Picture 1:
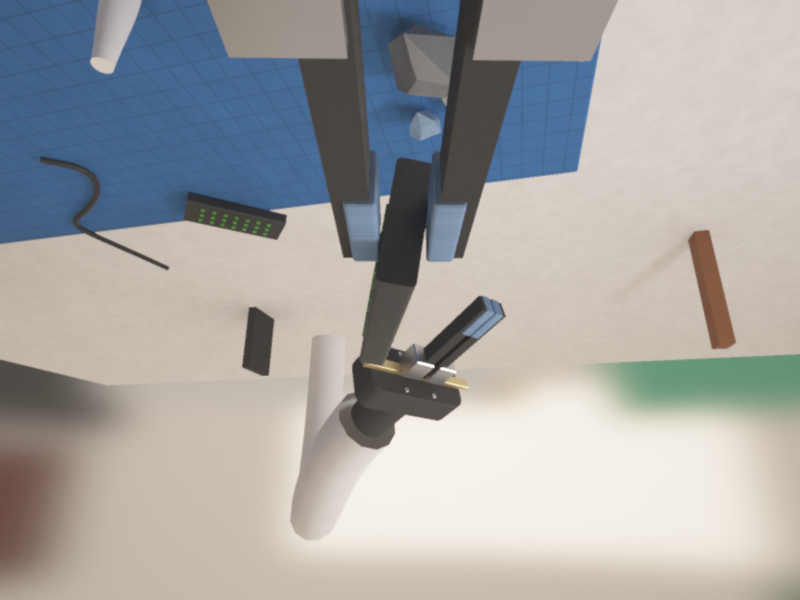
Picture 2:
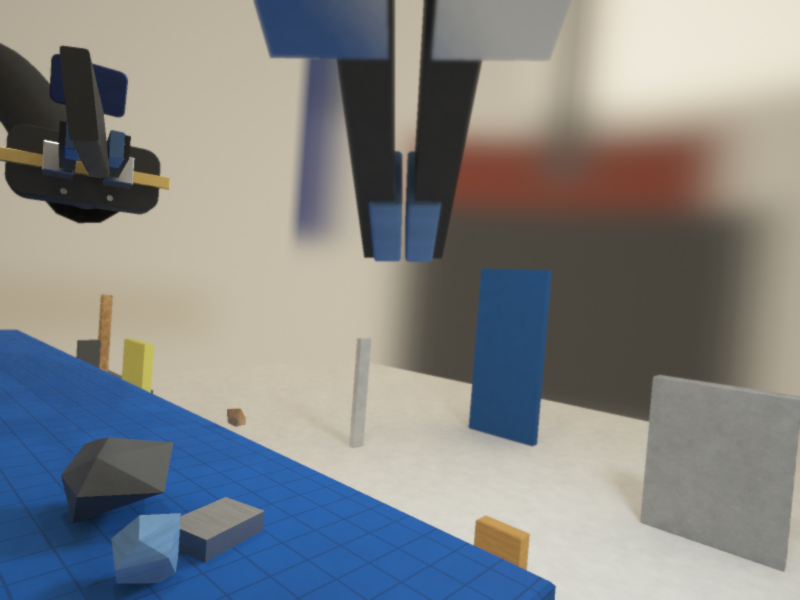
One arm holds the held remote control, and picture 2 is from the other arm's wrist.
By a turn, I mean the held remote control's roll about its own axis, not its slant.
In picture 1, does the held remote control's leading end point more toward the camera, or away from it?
away

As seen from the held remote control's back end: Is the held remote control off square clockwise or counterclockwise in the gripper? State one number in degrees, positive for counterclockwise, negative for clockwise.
-8
